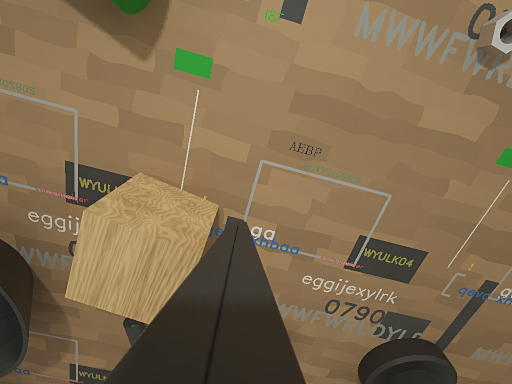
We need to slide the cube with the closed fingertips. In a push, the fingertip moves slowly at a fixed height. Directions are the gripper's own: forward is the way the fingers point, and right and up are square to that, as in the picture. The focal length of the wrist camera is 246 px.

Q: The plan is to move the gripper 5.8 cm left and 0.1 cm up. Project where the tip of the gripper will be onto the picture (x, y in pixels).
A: [133, 220]

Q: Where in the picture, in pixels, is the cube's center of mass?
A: [152, 245]

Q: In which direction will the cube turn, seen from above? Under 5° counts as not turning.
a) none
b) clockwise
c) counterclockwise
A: c

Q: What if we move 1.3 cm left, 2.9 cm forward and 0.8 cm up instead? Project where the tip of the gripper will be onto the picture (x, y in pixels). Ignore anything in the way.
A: [222, 190]
